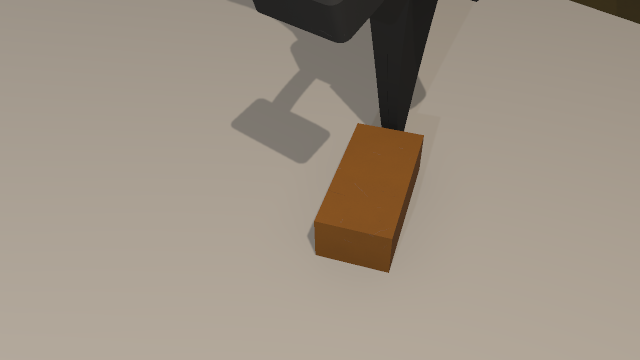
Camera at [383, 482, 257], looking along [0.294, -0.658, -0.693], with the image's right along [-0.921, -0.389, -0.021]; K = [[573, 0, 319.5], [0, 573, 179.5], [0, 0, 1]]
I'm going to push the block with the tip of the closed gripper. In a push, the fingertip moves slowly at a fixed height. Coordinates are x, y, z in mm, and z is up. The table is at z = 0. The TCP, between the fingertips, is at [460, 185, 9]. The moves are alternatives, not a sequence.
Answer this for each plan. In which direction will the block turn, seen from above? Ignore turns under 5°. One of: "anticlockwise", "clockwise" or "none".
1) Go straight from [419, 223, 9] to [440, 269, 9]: clockwise
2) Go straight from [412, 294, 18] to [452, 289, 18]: clockwise
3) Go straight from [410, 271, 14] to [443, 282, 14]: clockwise
